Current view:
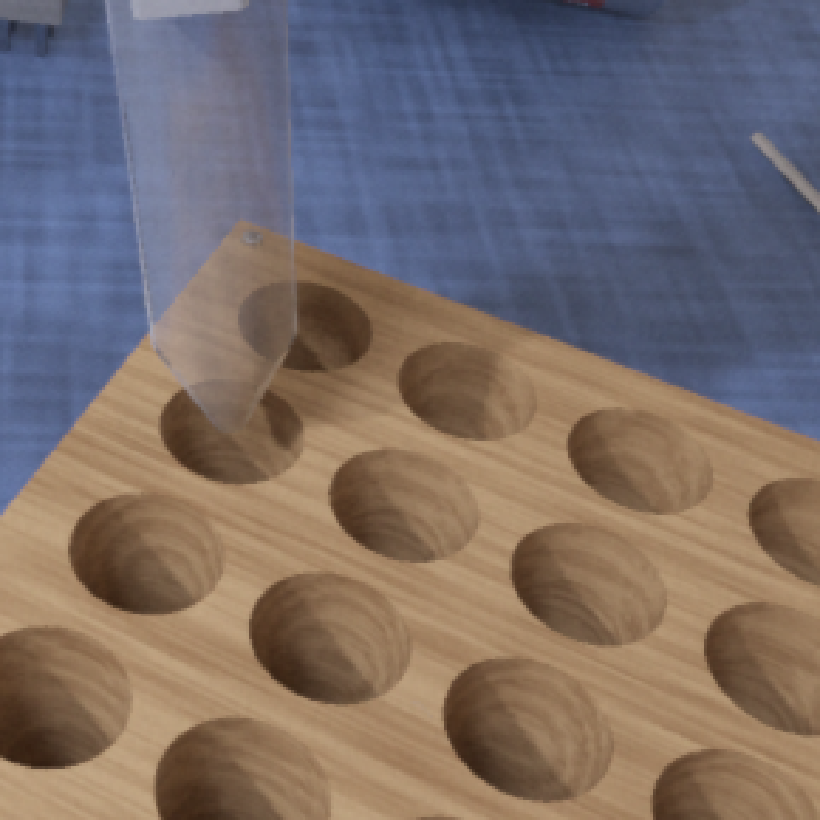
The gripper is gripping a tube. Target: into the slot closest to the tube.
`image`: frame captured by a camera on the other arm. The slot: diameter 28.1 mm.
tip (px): [230, 420]
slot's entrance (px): [231, 430]
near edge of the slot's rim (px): [221, 482]
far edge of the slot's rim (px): [241, 380]
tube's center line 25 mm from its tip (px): [222, 322]
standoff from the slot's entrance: 2.8 mm
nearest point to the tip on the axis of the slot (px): [233, 419]
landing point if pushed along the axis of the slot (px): [228, 430]

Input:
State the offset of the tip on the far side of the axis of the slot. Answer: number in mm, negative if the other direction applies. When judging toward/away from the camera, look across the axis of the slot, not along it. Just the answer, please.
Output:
-0.4

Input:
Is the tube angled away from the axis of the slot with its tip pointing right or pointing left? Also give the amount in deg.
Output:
right, 11°

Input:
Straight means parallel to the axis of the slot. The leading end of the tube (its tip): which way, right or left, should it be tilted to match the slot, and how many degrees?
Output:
Left, 11°

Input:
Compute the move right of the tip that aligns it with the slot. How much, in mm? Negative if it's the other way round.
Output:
0.6

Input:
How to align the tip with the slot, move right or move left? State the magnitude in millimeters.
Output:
right, 0.6 mm

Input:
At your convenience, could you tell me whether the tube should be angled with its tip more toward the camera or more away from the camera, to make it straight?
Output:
Toward
